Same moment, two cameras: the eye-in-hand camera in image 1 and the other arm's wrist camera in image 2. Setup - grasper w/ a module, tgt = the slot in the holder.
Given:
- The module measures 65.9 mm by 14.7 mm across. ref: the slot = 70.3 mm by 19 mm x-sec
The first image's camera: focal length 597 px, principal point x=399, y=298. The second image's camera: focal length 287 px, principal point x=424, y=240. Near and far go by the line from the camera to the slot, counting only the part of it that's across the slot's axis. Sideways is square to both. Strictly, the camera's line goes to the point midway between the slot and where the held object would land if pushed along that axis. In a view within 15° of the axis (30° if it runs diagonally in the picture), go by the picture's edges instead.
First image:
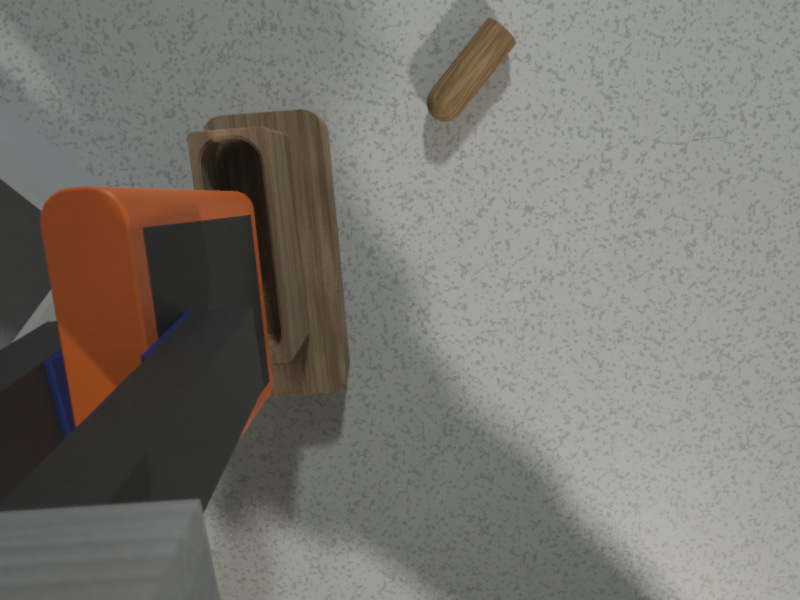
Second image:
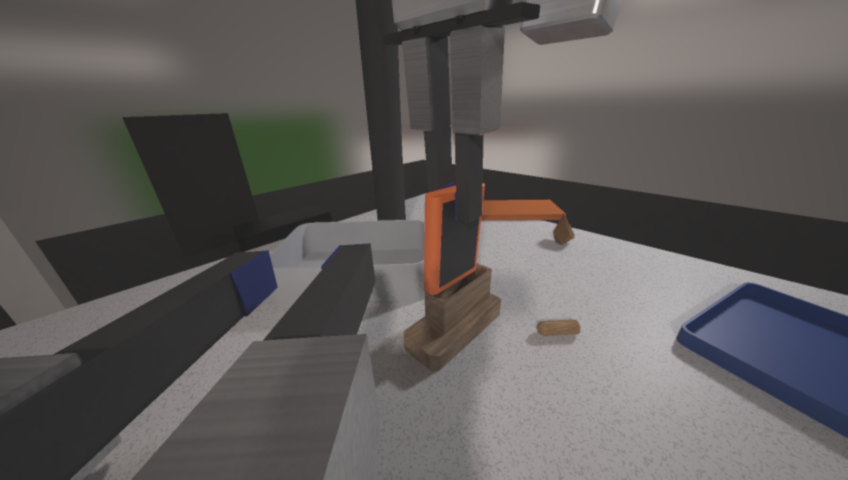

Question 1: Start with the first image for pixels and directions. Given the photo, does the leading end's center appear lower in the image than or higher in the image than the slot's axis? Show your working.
Leading end at x=240, y=299, slot at x=241, y=252
Gap along the axis ≈ 7.8 mm
Pushed straight in, it lands at x=247, y=294
Its miss has a component of 38.8 px toward the bottom of the picture
Scale that way ≈ 3.16 px/mm
Offset = 38.8 / 3.16 = 12.3 mm
Answer: lower
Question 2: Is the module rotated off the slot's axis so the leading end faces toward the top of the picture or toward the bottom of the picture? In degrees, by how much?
2° down
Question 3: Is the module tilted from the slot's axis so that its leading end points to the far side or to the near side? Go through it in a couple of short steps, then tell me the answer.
If it were straight, the module would be seen about 20° from end-on
It's seen about 18° from end-on
Its rear end leans 20 - 18 = 2° to the near side, so its leading end points to the far side
Answer: far side
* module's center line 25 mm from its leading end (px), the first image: x=216, y=314
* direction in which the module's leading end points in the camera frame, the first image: [0.00, -0.17, 0.99]
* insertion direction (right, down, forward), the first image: [0.02, -0.21, 0.98]
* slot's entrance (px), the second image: x=460, y=279
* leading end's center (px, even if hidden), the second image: x=451, y=278
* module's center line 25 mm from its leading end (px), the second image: x=452, y=254
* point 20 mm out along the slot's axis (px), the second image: x=460, y=261
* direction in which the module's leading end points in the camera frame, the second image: [-0.01, 0.91, 0.42]
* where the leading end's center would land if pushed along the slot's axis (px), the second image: x=451, y=285
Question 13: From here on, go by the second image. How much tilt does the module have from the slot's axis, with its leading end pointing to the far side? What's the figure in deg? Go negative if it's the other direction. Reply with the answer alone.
-1
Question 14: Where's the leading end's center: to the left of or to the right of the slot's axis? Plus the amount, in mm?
8.2 mm left
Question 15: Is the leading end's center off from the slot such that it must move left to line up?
no
